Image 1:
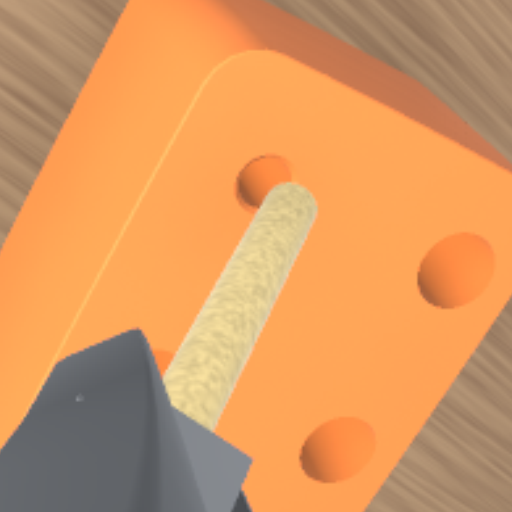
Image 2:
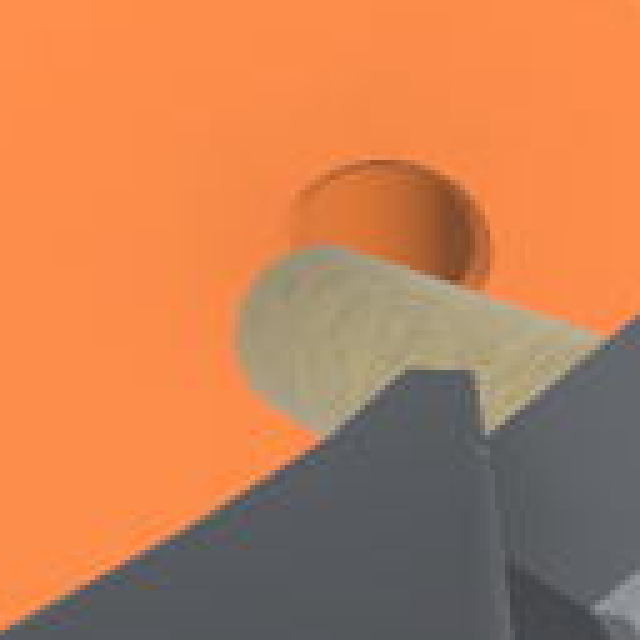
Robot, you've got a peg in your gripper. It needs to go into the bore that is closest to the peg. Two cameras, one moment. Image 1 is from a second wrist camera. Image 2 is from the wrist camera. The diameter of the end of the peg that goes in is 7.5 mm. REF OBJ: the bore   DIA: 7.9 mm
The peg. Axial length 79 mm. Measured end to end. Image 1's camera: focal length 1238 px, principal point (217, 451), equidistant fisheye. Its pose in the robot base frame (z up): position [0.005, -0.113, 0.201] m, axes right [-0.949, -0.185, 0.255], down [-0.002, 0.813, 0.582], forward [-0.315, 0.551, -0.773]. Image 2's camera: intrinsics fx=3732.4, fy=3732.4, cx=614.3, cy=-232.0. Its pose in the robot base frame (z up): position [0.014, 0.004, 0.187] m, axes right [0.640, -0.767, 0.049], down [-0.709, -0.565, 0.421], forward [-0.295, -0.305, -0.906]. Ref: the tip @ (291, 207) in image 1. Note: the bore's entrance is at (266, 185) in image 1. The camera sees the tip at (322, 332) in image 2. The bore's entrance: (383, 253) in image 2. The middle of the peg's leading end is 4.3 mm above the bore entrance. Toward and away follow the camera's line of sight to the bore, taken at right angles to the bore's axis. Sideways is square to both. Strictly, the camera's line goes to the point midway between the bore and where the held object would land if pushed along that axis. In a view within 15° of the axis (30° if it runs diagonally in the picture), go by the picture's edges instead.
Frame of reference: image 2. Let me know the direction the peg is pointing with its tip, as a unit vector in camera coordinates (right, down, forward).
[-0.28, 0.05, 0.96]
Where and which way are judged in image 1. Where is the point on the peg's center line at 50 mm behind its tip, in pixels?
(186, 406)
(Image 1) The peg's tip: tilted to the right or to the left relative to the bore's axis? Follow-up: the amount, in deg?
Right, 25.5°
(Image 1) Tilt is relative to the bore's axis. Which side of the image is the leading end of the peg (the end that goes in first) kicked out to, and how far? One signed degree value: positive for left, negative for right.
-25.5°
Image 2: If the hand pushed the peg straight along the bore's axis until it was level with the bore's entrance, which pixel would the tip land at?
(324, 278)
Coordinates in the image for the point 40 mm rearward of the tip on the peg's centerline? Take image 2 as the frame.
(576, 449)
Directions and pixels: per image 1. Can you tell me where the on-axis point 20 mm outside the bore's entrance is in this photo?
(311, 248)
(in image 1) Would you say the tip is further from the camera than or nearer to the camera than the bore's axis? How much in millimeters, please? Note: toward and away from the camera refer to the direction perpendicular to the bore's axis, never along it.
Further, 2.7 mm
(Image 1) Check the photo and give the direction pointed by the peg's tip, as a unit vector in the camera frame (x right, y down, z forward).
[0.27, -0.59, 0.76]
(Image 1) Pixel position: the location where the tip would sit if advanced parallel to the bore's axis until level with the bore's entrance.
(282, 194)
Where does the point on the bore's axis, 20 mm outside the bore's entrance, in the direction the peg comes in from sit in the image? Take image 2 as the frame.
(380, 531)
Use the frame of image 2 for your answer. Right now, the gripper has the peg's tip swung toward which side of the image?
Left
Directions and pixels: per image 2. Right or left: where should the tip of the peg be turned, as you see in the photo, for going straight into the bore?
right
